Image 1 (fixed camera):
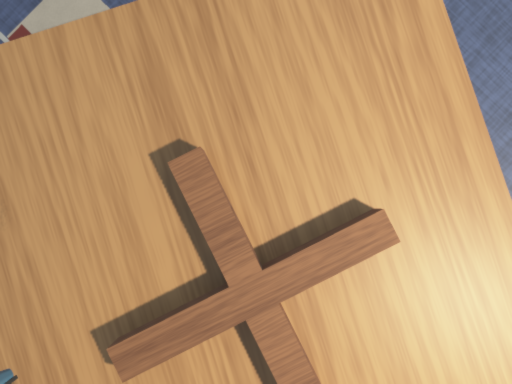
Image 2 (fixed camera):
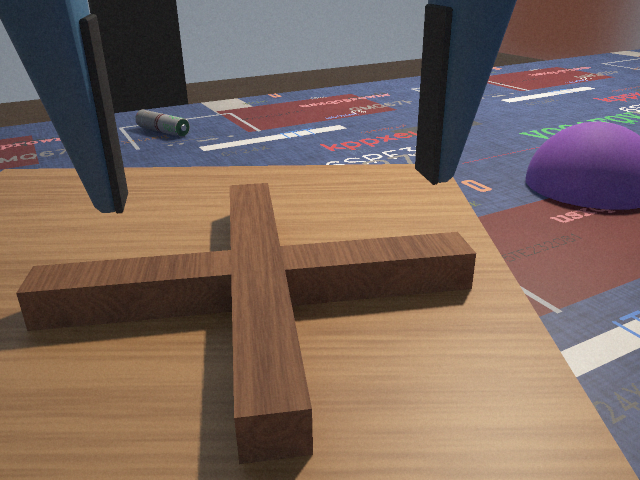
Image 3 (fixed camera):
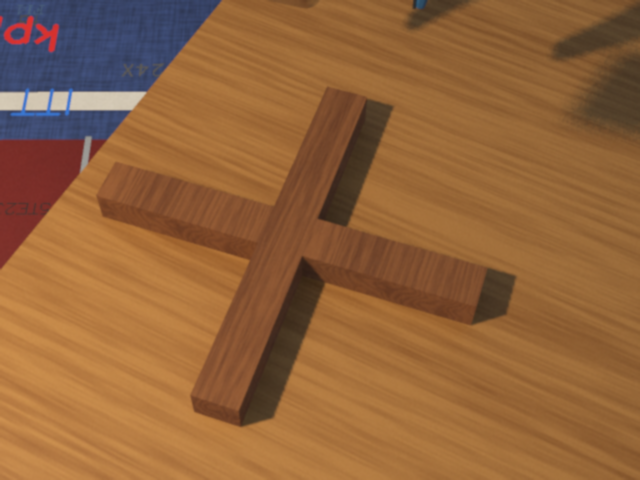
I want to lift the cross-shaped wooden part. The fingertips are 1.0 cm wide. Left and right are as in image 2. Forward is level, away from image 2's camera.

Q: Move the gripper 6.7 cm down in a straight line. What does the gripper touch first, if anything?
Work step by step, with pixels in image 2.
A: Path of the gripper's tip: (281, 189) to (293, 433)
Height above the table: 7.8 cm to 1.1 cm
Nothing is in the way.
Answer: Nothing
